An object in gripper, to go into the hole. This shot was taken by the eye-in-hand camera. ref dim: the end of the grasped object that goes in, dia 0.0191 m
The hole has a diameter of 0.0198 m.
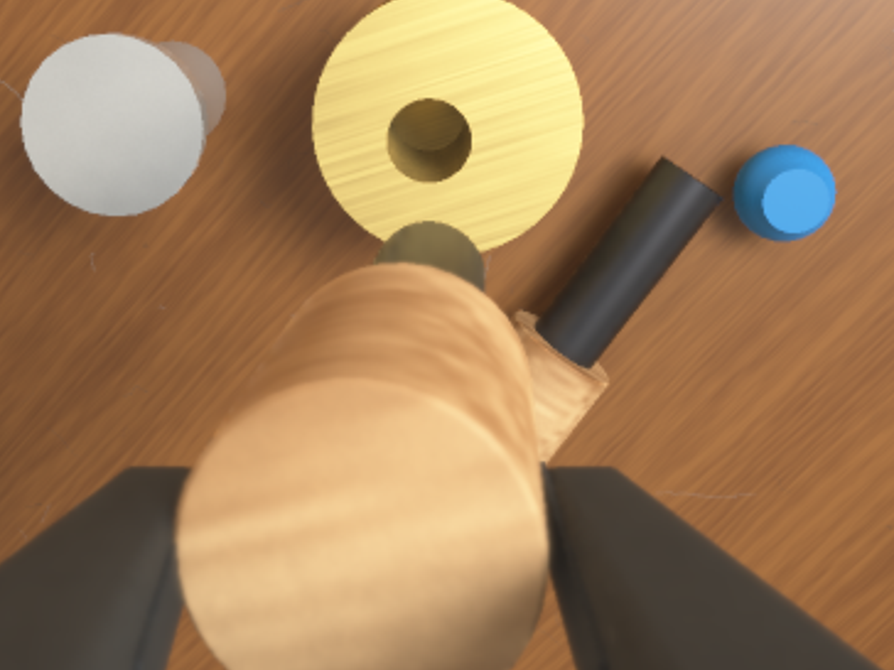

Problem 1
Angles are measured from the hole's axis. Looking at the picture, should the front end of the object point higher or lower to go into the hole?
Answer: higher
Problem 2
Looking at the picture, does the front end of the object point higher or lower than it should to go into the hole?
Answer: lower
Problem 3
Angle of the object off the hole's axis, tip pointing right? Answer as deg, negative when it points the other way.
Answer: 4
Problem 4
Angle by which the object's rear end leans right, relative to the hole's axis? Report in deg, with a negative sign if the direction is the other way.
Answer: -4
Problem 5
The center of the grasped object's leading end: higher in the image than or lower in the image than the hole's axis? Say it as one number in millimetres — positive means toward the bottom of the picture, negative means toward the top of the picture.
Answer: 12.1
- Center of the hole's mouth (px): (429,141)
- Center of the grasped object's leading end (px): (429,276)
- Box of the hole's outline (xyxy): [386, 98, 471, 182]
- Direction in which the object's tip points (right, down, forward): [0.11, -0.15, 0.98]
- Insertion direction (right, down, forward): [0.05, -0.20, 0.98]
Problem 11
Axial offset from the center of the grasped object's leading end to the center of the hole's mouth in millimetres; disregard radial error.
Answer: Unclear from nearly end-on: roughly 48 to 74 mm. A look from the side would settle it.
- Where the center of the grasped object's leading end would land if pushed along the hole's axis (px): (428,192)
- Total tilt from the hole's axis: 4 degrees
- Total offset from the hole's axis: 12.1 mm
